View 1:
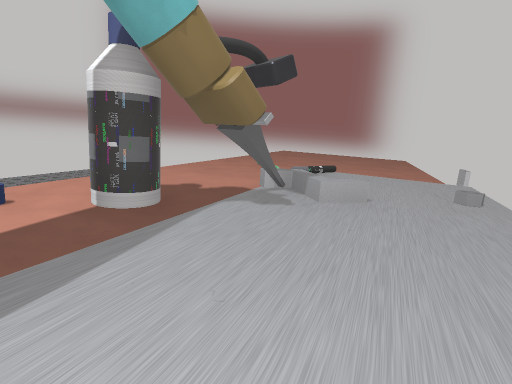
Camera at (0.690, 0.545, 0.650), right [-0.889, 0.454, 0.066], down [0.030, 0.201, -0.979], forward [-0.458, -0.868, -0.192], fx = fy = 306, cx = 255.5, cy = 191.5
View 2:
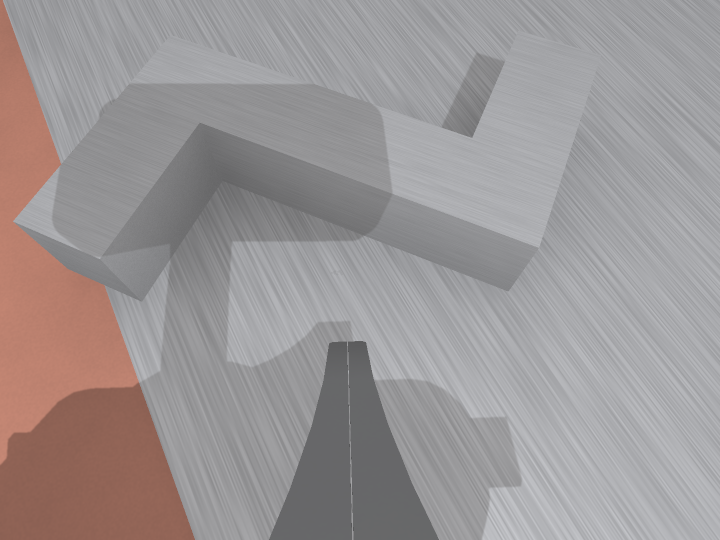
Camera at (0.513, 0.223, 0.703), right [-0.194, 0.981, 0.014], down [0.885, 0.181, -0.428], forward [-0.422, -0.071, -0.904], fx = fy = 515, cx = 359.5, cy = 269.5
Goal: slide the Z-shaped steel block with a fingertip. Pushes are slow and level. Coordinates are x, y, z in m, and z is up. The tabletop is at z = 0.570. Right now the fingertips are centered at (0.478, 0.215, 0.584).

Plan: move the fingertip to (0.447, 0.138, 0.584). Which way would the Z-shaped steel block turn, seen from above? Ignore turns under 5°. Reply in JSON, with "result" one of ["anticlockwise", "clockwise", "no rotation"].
{"result": "clockwise"}

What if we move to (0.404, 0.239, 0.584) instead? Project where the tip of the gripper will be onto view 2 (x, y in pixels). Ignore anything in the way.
(476, 125)
